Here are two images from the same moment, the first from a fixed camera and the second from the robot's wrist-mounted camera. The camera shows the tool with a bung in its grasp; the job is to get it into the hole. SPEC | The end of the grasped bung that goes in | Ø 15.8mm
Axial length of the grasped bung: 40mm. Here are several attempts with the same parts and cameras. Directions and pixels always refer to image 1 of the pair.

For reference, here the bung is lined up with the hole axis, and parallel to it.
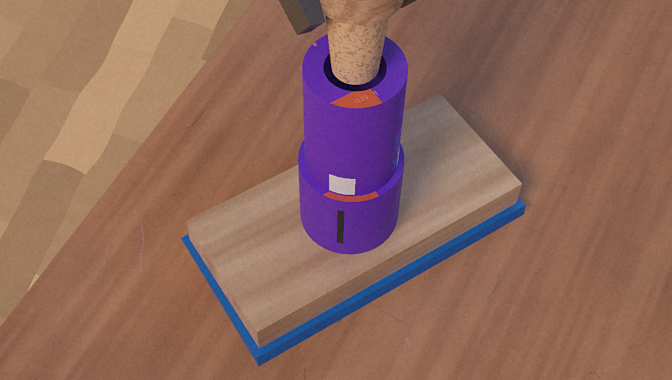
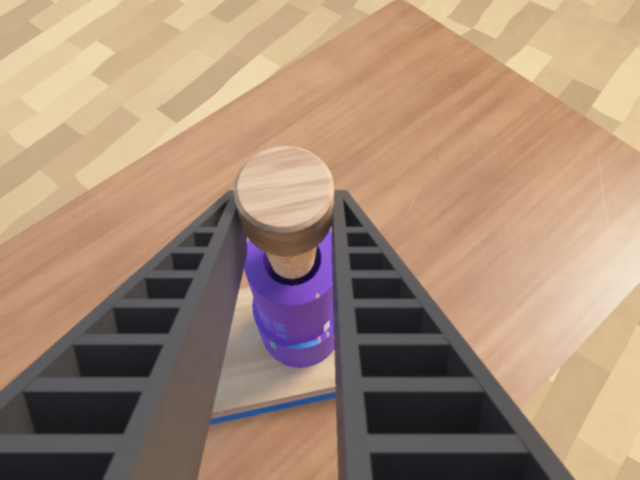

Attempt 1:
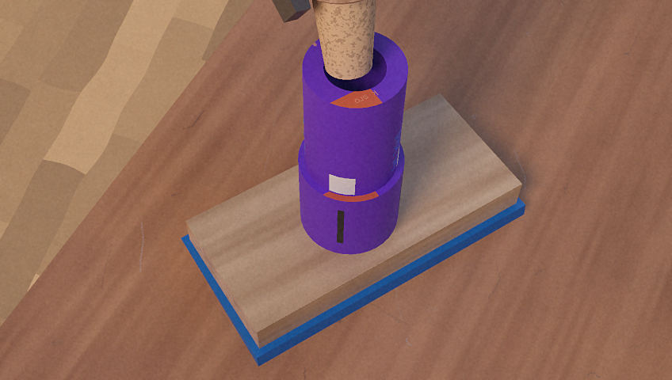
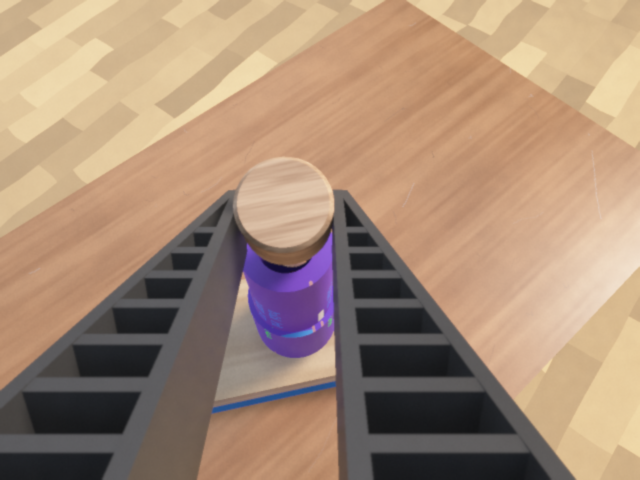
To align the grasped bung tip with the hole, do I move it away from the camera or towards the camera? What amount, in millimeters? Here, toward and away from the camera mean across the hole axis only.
0 mm
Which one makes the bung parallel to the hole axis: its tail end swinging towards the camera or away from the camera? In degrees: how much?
10° towards
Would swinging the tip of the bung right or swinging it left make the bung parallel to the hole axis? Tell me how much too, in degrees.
4° left
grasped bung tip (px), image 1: [348, 64]
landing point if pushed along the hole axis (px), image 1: [348, 68]

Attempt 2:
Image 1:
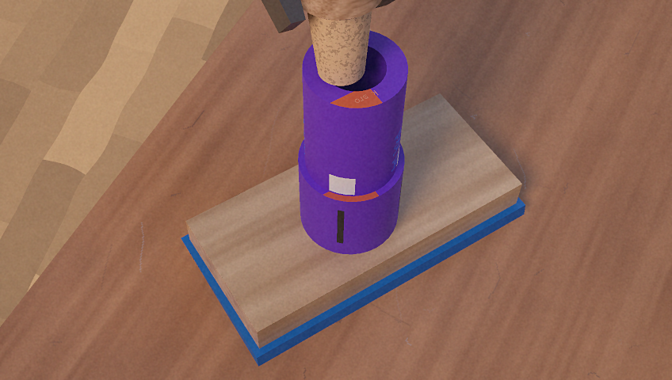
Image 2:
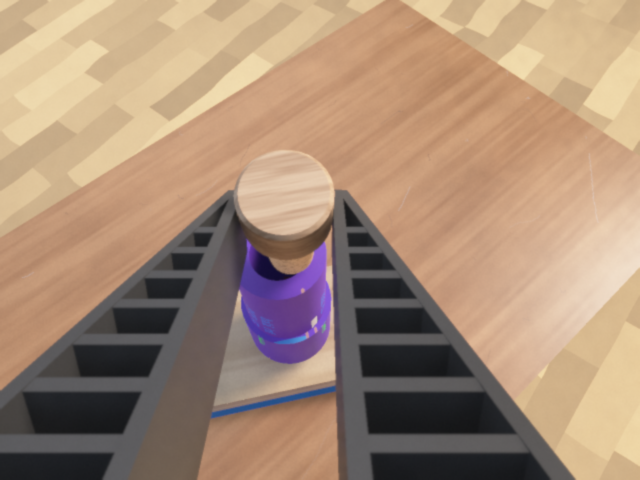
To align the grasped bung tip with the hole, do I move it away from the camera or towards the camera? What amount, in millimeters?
1 mm away
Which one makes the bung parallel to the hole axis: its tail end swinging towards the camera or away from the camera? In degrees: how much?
4° towards
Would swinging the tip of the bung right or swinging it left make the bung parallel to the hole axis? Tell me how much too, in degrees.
2° left
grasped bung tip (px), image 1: [341, 68]
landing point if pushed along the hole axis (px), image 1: [341, 70]
